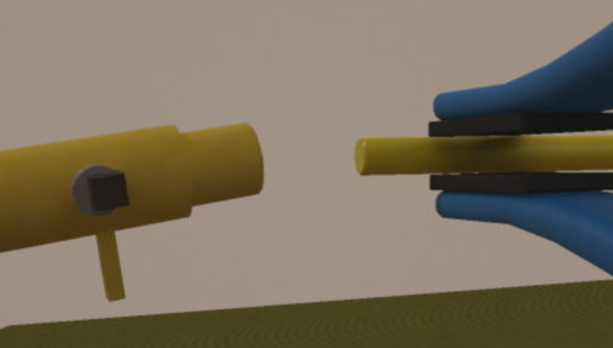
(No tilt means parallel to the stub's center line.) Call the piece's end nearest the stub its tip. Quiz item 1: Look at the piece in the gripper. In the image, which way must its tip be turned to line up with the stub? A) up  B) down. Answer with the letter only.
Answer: B
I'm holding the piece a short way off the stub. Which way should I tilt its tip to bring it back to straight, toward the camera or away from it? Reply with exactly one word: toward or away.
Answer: toward
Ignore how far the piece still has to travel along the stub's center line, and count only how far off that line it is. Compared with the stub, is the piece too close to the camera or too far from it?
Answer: Too far
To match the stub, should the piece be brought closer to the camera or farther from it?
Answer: Closer
